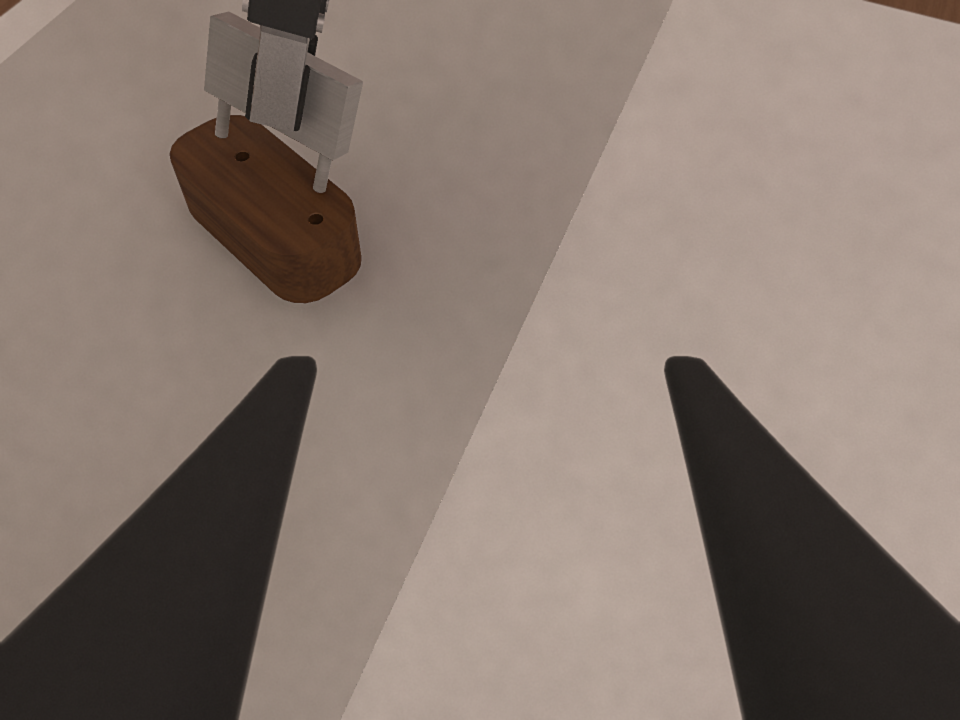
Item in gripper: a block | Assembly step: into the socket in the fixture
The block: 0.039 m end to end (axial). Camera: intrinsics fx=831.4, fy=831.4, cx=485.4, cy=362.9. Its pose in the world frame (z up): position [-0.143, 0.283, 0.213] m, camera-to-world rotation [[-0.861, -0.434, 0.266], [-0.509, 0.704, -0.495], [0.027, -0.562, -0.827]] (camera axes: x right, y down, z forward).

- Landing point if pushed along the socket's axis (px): (271, 169)

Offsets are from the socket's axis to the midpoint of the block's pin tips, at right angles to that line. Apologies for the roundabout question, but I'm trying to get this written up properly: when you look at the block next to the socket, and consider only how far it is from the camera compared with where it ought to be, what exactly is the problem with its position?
It's too far from the camera

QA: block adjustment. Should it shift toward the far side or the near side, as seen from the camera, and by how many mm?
Near side, 8 mm

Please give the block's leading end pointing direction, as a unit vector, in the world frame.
[0.10, 0.35, -0.93]
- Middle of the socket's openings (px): (277, 186)

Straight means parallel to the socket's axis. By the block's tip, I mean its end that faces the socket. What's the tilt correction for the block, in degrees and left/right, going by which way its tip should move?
19.2° right
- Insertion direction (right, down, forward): [-0.03, 0.56, 0.83]

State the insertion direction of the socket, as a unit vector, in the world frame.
[0.00, 0.00, -1.00]
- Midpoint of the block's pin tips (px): (269, 163)

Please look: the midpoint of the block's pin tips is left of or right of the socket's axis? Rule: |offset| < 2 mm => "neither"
neither

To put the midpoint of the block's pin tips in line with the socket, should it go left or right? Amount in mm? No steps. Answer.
1 mm right
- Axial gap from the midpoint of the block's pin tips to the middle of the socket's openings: 3 mm
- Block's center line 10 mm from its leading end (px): (273, 135)

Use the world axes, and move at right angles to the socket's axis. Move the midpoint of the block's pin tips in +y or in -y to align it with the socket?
+y
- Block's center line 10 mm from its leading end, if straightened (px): (263, 138)

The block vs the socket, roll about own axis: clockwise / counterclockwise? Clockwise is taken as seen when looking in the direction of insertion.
Counterclockwise

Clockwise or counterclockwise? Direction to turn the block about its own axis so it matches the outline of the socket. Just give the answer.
Clockwise

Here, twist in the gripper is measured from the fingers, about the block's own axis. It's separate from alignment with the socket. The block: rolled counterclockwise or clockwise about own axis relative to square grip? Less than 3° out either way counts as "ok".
Clockwise
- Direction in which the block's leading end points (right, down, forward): [-0.29, 0.72, 0.63]

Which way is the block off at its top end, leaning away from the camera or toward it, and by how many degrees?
Away from the camera, 9.5°

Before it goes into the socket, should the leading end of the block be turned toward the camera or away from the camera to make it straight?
away
